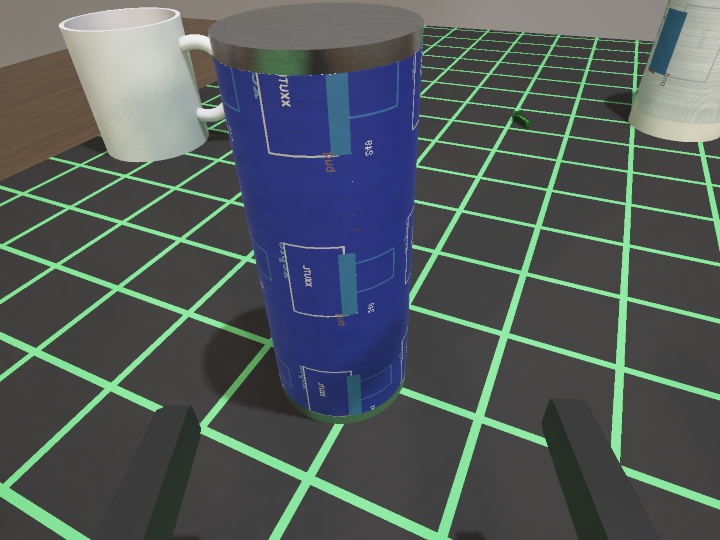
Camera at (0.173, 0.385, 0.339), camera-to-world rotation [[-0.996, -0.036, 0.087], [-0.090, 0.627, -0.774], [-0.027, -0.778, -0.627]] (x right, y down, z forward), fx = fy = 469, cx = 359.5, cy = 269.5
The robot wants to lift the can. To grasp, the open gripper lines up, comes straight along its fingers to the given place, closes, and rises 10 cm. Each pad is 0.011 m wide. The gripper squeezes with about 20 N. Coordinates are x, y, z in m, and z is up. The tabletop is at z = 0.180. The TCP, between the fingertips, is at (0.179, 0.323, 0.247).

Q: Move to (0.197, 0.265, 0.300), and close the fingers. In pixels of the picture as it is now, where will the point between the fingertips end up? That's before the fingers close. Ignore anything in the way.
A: (311, 88)

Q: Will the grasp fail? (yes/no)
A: no

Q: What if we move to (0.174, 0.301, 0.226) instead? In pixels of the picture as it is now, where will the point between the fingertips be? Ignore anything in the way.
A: (392, 390)

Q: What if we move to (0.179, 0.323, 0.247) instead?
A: (370, 414)

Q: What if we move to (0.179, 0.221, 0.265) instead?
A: (389, 149)

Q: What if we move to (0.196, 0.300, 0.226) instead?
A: (319, 385)

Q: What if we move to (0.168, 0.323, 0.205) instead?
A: (409, 503)

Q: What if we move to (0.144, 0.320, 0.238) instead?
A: (517, 432)

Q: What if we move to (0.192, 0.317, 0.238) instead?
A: (319, 409)
